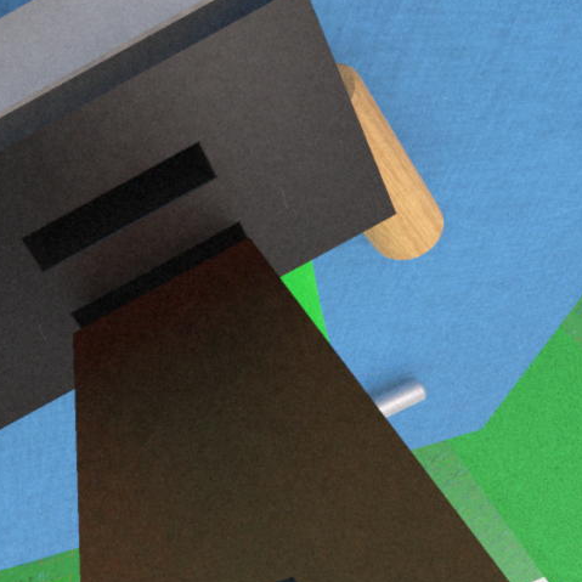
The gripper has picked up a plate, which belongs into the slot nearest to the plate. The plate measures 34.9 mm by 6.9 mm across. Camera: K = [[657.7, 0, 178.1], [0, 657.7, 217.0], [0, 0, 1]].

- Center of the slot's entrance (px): (164, 283)
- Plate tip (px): (169, 300)
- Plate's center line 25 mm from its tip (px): (197, 378)
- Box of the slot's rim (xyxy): [71, 222, 255, 343]
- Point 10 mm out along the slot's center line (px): (172, 307)
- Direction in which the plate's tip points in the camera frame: [-0.16, -0.32, 0.93]
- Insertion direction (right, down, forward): [-0.16, -0.32, 0.93]
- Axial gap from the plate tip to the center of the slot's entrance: 7.2 mm
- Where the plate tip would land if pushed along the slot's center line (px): (164, 283)

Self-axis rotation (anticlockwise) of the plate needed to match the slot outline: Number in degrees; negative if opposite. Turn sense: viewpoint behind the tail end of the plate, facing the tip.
0
